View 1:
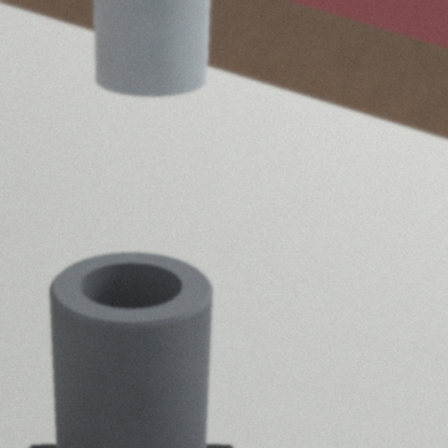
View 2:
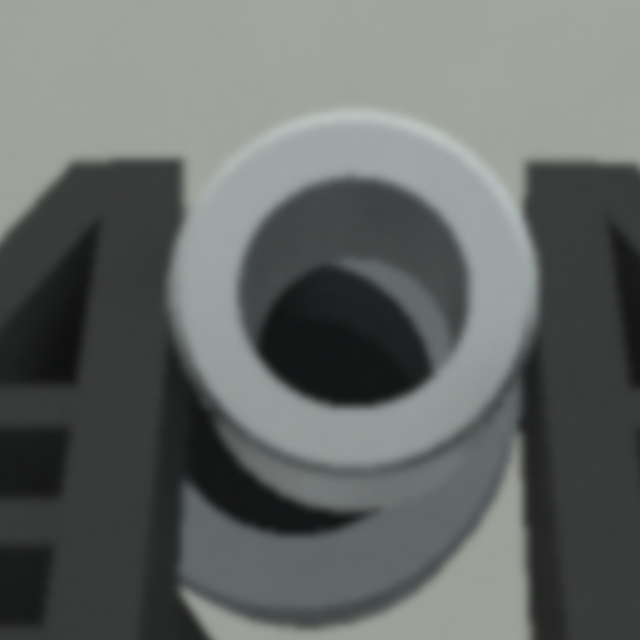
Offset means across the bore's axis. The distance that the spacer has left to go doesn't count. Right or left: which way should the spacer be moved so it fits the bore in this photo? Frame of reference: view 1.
left
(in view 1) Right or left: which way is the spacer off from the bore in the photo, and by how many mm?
Right, 1.6 mm
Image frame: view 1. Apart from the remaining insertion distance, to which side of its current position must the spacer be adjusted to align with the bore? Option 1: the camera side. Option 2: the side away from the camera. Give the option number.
2
